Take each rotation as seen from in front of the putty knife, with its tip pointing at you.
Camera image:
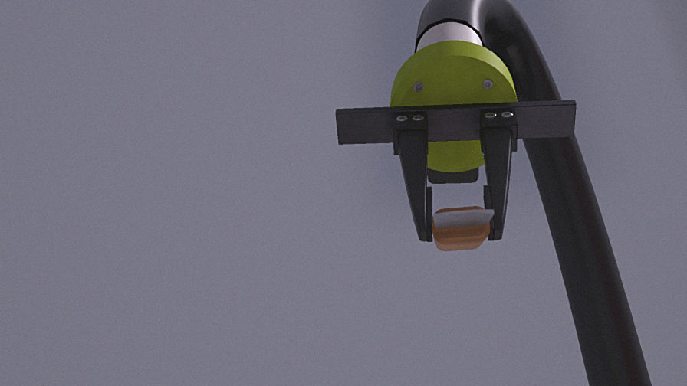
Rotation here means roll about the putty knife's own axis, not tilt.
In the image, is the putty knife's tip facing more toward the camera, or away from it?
Toward
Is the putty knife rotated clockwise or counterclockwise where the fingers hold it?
Counterclockwise
